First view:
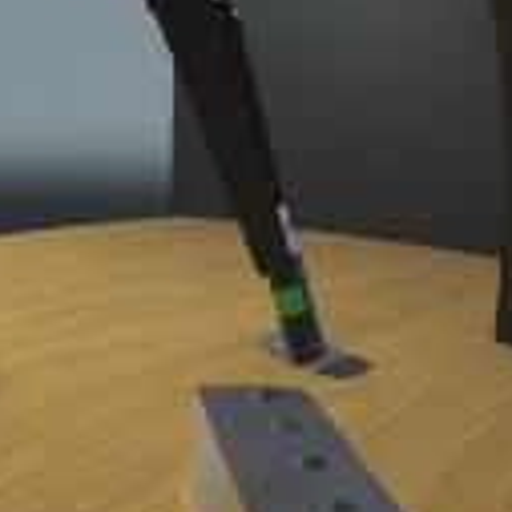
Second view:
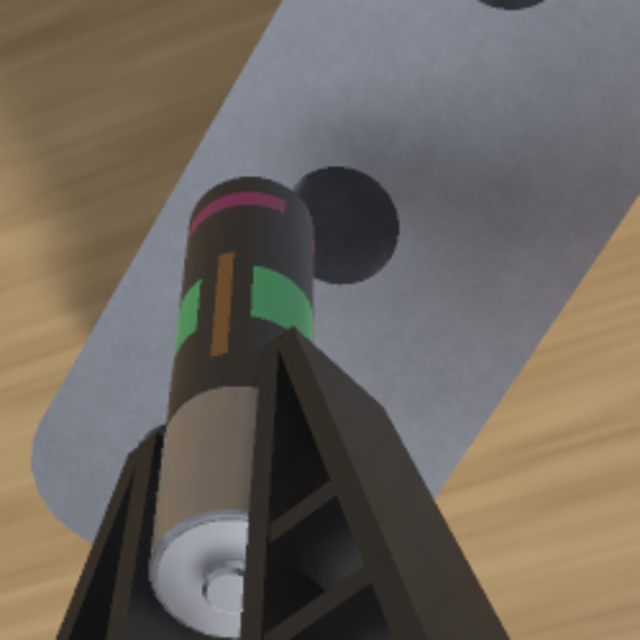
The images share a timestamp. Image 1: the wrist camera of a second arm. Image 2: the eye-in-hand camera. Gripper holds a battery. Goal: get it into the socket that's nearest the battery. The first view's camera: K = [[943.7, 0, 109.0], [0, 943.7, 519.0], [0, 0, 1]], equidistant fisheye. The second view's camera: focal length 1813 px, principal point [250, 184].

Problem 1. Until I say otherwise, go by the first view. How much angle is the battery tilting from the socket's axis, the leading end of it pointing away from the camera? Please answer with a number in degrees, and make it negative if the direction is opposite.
-4
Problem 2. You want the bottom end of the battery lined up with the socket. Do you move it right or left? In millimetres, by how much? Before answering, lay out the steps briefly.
Leading end at [309, 361], socket at [284, 425]
Gap along the axis ≈ 19.3 mm
Pushed straight in, it lands at [304, 427]
Its miss has a component of 19.9 px right
Scale that way ≈ 3.49 px/mm
Offset = 19.9 / 3.49 = 5.7 mm
So: 5.7 mm left
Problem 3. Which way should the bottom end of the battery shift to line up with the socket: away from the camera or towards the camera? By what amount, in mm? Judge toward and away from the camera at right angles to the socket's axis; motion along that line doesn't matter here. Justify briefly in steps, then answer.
The first view: leading end at [309, 361], socket at [284, 425]
The second view: leading end at [251, 228], socket at [338, 226]
Let g be the gap along the axis, d the offset away from the first view's camera, and s the offset to the right in the first view
s ≈ 5.7 mm
In the first view it looks 18.3 mm out along the axis: 0.96 g + 0.29 d = 18.3
In the second view it looks 4.8 mm out along the axis: 0.31 g + 0.95 d - 0.11 s = 4.8
Solving: g = 19.2 mm, d = -0.6 mm
So: 0.6 mm away
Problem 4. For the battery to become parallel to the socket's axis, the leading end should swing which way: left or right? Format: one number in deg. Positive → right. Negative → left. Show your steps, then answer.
Leading end at [309, 361]
20 mm back along its center line: [290, 292]
If it were straight, that would be at [315, 291]
The difference has a component of 24.3 px left
At about 3.64 px/mm, that's 24.3 / 3.64 = 6.7 mm
Its back end leans asin(6.7 / 20) = 20° that way, so its leading end points right
So: -20
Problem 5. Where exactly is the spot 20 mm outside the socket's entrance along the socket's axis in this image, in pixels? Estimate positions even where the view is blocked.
[289, 357]
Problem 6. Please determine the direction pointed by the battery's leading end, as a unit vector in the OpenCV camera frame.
[0.30, 0.92, 0.26]
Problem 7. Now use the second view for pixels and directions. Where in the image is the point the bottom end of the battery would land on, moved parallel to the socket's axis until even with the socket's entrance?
[299, 179]
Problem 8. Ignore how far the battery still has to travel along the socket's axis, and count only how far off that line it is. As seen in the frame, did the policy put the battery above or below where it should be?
Above
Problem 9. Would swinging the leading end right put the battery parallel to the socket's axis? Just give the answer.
Yes
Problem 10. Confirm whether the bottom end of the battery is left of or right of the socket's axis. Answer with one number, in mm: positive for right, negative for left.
-3.8
